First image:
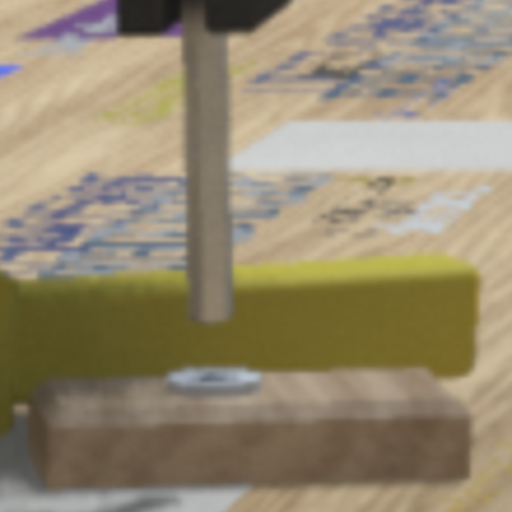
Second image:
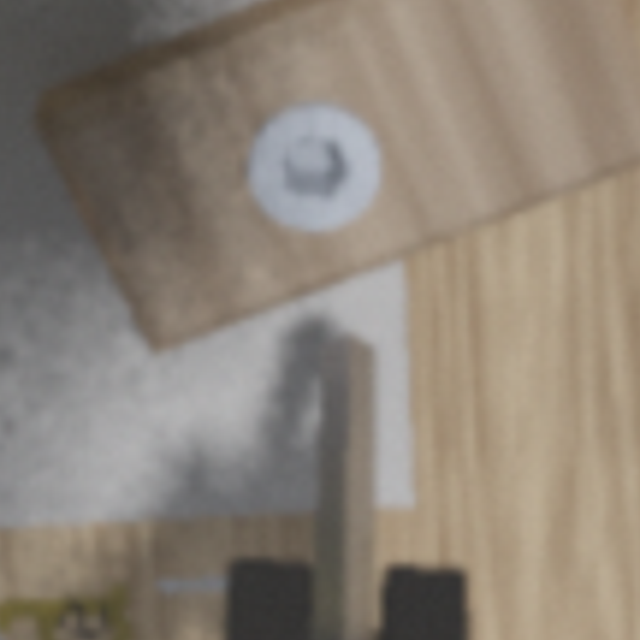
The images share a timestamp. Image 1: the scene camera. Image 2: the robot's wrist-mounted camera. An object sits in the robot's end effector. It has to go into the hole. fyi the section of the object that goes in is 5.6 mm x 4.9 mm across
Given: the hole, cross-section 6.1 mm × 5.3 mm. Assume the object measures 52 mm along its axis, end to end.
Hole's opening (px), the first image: [214, 377]
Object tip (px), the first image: [210, 318]
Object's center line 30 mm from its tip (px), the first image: [206, 82]
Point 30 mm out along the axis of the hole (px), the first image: [225, 143]
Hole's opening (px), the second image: [314, 169]
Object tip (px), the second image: [348, 357]
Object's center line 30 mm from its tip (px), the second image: [344, 573]
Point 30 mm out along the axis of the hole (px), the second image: [318, 316]
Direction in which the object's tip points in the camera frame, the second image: [0.02, -0.57, 0.82]
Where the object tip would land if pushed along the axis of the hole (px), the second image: [346, 308]
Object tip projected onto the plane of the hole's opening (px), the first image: [206, 396]

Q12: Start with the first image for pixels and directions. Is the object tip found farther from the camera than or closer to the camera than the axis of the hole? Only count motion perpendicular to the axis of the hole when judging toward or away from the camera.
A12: Closer

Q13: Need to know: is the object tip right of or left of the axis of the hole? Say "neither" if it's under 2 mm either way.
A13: neither

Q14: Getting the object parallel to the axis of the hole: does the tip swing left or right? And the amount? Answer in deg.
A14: Left, 3.6°

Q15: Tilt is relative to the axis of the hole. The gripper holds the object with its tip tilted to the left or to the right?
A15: The tip is tilted to the right.

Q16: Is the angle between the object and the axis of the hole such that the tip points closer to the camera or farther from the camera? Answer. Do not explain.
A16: Farther

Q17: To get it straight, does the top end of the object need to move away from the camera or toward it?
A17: Away
